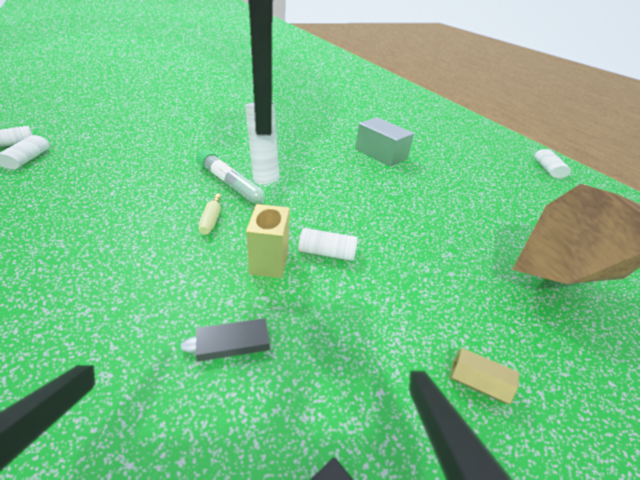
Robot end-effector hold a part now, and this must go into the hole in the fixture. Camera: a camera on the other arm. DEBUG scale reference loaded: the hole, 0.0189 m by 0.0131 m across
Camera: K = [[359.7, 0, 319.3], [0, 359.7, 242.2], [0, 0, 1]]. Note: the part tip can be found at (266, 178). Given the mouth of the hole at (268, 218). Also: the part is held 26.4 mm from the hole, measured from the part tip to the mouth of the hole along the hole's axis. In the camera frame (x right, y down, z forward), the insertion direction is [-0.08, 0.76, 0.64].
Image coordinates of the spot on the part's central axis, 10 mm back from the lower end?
(264, 157)
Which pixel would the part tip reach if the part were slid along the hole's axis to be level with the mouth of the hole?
(267, 222)
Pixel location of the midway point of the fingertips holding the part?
(263, 124)
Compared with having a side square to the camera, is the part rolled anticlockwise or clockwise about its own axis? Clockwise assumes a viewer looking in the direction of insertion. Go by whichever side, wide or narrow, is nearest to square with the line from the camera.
Clockwise
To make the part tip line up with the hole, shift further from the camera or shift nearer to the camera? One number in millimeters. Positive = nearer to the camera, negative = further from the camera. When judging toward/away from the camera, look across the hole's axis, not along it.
-4
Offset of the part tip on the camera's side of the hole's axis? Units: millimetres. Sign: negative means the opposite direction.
+4
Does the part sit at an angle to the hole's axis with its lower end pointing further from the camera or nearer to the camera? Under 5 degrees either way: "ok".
Nearer
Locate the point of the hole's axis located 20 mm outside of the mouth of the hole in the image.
(268, 186)
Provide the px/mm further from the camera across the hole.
1.1
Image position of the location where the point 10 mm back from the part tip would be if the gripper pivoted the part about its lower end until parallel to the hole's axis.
(266, 159)
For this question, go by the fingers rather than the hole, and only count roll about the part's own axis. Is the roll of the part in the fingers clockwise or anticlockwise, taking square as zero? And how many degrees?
15 degrees clockwise
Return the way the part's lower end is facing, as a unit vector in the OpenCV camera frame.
[0.02, 0.89, 0.45]
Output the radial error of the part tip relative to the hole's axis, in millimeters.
4
